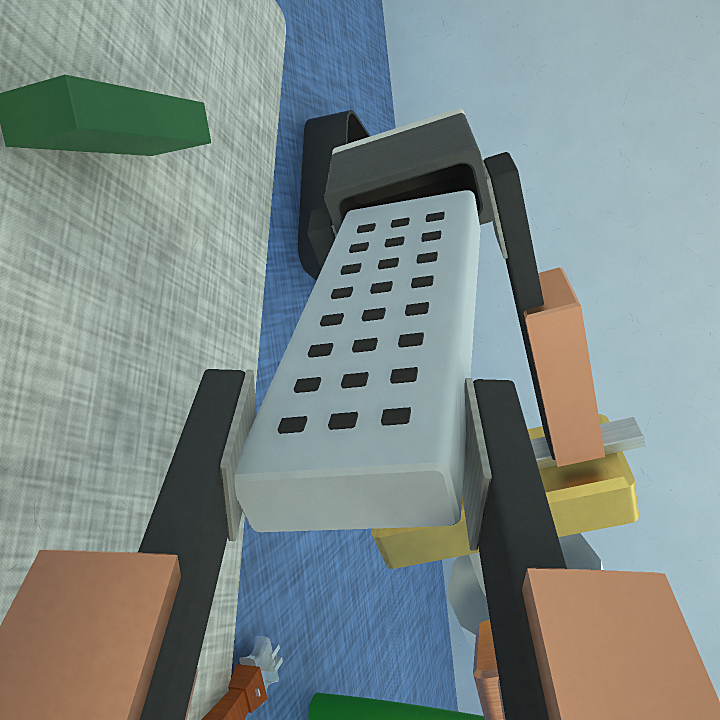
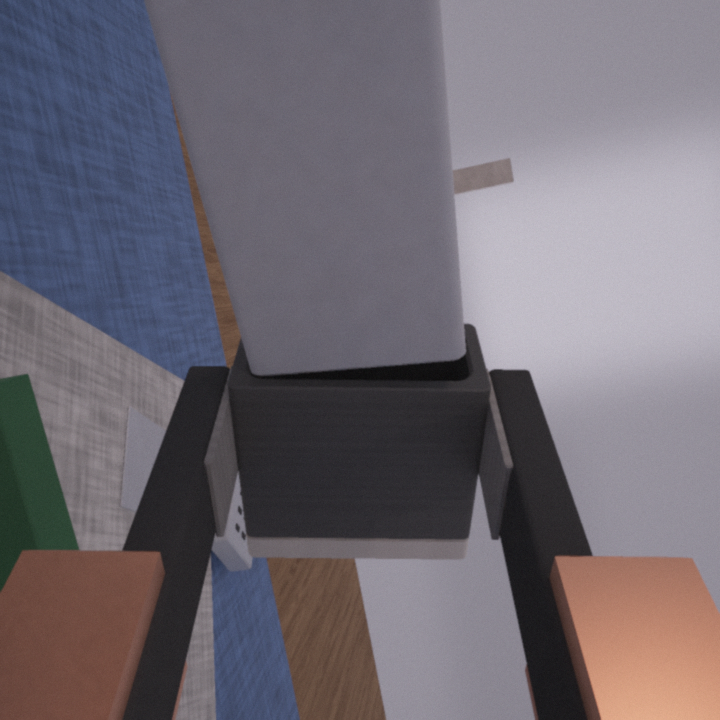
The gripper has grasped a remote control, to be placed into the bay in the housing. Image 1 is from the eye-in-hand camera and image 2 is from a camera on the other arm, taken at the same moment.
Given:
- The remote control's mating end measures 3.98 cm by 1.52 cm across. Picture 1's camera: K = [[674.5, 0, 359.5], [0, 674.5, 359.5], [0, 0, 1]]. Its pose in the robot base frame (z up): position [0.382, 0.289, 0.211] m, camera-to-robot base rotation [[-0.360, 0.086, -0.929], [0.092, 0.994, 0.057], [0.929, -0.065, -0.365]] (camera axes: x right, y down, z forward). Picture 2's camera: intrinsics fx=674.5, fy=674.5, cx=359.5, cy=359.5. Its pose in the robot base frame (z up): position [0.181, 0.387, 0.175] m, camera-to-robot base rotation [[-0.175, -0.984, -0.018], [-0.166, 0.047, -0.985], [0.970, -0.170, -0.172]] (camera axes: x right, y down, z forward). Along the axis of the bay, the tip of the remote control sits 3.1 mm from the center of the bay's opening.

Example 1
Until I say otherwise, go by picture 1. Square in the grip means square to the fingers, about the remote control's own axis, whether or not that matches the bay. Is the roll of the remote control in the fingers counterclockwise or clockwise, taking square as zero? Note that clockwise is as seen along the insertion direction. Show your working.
Across its tip, its midline runs from (353, 232) to (474, 212)
Square in the fingers, that would run from (351, 216) to (474, 228)
So it's rolled about 16° counterclockwise
=> counterclockwise

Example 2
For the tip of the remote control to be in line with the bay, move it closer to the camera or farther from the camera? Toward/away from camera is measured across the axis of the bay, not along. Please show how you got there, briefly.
Picture 1: tip at (412, 222), bay at (409, 208)
Picture 2: tip at (358, 348), bay at (359, 352)
Let g be the gap along the axis, d the offset away from picture 1's camera, and s the offset to the right in picture 1
s ≈ 0.4 mm
In picture 1 it looks 4.3 mm out along the axis: 0.37 g + 0.93 d = 4.3
In picture 2 it looks 0.8 mm out along the axis: 0.84 g - 0.54 d - 0.09 s = 0.8
Solving: g = 3.2 mm, d = 3.4 mm
=> closer

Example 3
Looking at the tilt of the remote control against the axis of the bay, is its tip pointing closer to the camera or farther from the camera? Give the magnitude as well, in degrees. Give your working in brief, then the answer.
Tip at (412, 222)
50 mm back along its center line: (390, 308)
If it were straight, that would be at (421, 302)
The difference has a component of 3.8 px farther from the camera
At about 3.53 px/mm, that's 3.8 / 3.53 = 1.1 mm
Its back end leans asin(1.1 / 50) = 1° that way, so its tip points closer to the camera
=> closer, 1 deg

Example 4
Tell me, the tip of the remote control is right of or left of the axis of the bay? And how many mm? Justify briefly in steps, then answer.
Tip at (412, 222), bay at (409, 208)
Gap along the axis ≈ 3.1 mm
Pushed straight in, it lands at (412, 218)
Its miss has a component of 1.3 px right
Scale that way ≈ 3.25 px/mm
Offset = 1.3 / 3.25 = 0.4 mm
=> right, 0.4 mm

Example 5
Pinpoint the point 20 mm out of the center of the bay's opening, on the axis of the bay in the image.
(412, 234)

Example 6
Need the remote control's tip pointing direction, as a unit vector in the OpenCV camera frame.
[0.17, -0.59, 0.79]

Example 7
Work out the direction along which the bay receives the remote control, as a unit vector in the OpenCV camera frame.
[0.02, -0.56, 0.83]

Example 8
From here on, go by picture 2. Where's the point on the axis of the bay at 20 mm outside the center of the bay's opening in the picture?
(360, 259)

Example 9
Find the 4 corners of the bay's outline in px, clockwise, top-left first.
(258, 328), (461, 330), (472, 379), (246, 376)

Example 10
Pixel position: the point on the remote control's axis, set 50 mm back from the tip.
(309, 69)

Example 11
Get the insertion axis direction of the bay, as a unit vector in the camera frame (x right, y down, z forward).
[-0.01, 0.83, 0.56]

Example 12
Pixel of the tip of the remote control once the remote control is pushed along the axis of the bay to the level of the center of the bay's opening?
(358, 362)

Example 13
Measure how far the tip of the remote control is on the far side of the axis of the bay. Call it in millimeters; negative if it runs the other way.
-3.4
